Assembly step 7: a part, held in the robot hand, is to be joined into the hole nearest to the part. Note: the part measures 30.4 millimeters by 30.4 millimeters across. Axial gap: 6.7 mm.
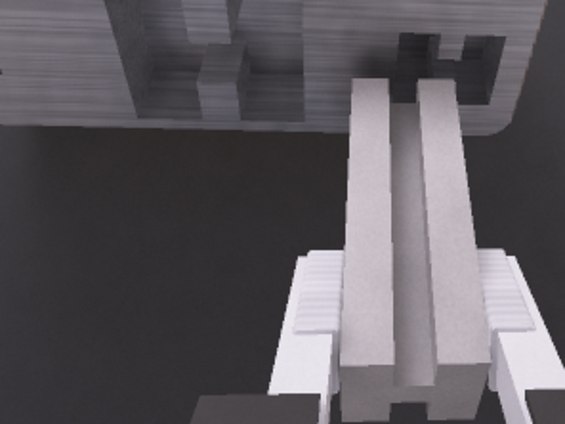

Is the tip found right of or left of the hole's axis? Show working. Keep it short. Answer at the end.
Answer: Tip at [400, 112], hole at [446, 70]
Gap along the axis ≈ 6.7 mm
Pushed straight in, it lands at [400, 95]
Its miss has a component of 48.1 px left
Scale that way ≈ 3.15 px/mm
Offset = 48.1 / 3.15 = 15.3 mm
So: left

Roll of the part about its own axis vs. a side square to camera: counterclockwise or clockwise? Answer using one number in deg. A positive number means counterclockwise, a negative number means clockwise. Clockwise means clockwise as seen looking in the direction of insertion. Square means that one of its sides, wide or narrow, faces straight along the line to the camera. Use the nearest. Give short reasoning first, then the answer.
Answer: Across its tip, its midline runs from [352, 112] to [449, 112]
Square to the camera, that would run from [352, 114] to [449, 110]
So it's rolled about 4° clockwise
So: -4

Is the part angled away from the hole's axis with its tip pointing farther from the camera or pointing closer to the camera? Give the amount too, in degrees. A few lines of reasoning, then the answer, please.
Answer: If it were straight, the part would be seen about 52° from end-on
It's seen about 50° from end-on
Its back end leans 52 - 50 = 2° closer to the camera, so its tip points farther from the camera
So: 2° farther

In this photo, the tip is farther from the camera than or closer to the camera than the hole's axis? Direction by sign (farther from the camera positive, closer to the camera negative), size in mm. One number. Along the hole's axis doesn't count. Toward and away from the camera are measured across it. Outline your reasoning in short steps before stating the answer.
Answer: Tip at [400, 112], hole at [446, 70]
Gap along the axis ≈ 6.7 mm
Pushed straight in, it lands at [400, 95]
Its miss has a component of 21.2 px farther from the camera
Scale that way ≈ 2.09 px/mm
Offset = 21.2 / 2.09 = 10.1 mm
So: 10.1

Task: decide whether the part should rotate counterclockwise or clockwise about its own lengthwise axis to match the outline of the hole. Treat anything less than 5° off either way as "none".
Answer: none

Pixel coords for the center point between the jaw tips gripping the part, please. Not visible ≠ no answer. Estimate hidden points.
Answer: [406, 276]

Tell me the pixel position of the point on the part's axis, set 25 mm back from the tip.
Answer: [403, 182]

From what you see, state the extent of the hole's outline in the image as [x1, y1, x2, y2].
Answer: [392, 32, 506, 105]

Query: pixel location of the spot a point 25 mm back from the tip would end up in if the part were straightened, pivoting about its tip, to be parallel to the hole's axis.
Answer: [403, 184]
